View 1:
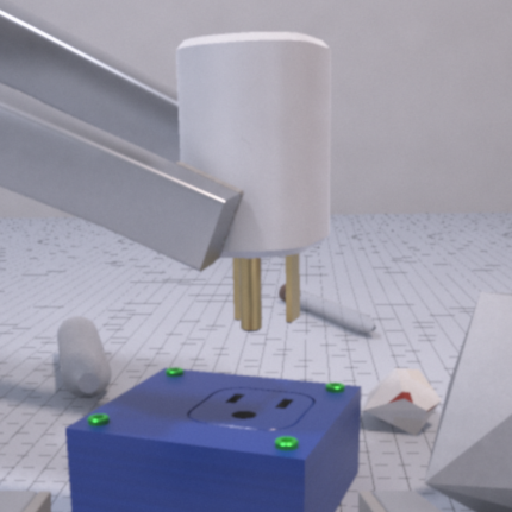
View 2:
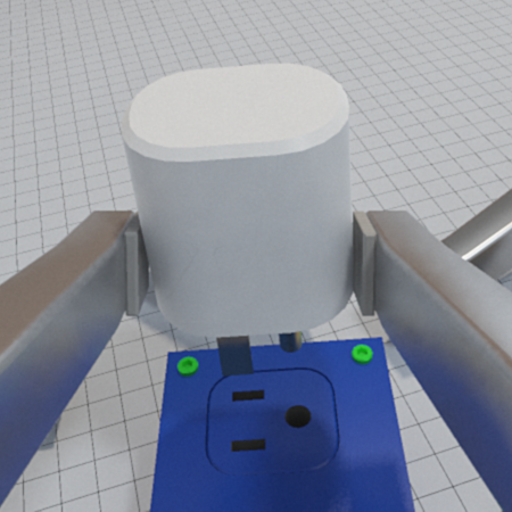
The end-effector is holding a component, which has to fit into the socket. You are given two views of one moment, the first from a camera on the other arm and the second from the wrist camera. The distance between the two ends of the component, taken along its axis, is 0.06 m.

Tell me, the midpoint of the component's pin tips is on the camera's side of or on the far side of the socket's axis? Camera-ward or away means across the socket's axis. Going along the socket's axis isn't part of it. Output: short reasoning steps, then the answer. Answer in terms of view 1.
View 1: lower end at (259, 324), socket at (252, 407)
View 2: lower end at (262, 347), socket at (271, 418)
Let g be the gap along the axis, d the offset away from view 1's camera, and s the offset to the right in view 1
s ≈ 1.8 mm
In view 1 it looks 19.2 mm out along the axis: 0.95 g + 0.32 d = 19.2
In view 2 it looks 0.2 mm across the axis (right is positive): -0.97 d - 0.25 s = 0.2
Solving: g = 20.4 mm, d = -0.7 mm
So: Camera's side

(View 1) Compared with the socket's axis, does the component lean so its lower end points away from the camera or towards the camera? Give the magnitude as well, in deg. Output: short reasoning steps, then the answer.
If it were straight, the component would be seen about 77° from end-on
It's seen about 77° from end-on
Its rear end leans 77 - 77 = 0°
So: 0 deg
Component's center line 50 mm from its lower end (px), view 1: (256, 94)
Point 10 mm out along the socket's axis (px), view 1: (252, 367)
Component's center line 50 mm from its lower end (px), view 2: (239, 152)
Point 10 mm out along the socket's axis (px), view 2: (267, 387)
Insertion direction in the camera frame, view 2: [0.10, 0.85, 0.51]
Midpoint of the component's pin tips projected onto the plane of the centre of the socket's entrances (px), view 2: (271, 410)
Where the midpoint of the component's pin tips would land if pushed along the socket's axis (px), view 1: (260, 408)
